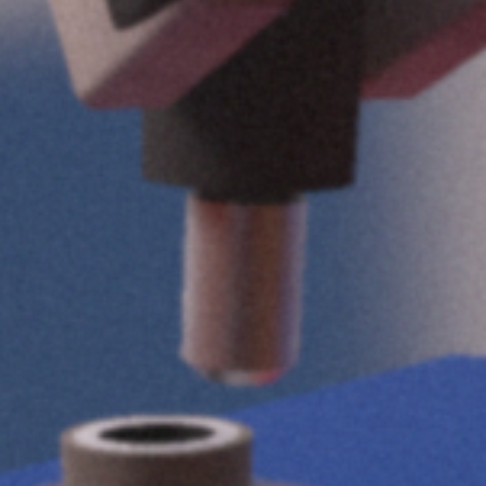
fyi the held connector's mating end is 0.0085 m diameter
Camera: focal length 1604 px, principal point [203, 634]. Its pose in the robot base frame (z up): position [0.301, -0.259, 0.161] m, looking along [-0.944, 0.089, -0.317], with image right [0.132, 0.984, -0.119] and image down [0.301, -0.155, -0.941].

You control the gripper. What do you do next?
Tilt the held connector's rear end 3 degrees to the left and 5 degrees further from the camera, pivoting on its tip. Shift the held connector 6.1 mm to the left and 1.4 mm nearer to the camera. Then slide it straight in.
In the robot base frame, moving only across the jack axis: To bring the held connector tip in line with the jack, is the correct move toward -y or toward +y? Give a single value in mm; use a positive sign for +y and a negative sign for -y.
-6.2
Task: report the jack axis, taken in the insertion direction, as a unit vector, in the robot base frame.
[-0.01, -0.10, -0.99]
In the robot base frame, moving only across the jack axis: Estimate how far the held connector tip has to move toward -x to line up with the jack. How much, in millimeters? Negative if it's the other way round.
-0.6
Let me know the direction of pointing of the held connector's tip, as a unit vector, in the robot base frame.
[-0.10, -0.14, -0.99]
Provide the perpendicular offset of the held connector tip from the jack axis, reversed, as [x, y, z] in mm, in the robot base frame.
[0.6, -6.2, 0.6]
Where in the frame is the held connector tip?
[239, 374]
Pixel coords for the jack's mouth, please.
[156, 433]
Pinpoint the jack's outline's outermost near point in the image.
[155, 446]
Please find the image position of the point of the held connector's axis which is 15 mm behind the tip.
[248, 163]
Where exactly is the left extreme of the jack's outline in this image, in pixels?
[96, 435]
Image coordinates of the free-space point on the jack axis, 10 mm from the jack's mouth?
[153, 295]
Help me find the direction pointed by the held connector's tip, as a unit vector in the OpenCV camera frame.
[-0.03, 0.92, 0.39]
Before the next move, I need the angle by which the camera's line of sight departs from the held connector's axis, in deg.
76
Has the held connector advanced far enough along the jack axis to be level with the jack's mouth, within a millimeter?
no
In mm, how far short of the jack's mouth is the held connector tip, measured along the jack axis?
4.0 mm
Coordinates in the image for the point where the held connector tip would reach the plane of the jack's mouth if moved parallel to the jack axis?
[239, 428]
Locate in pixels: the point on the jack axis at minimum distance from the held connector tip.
[155, 379]
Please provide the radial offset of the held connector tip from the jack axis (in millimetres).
6.3
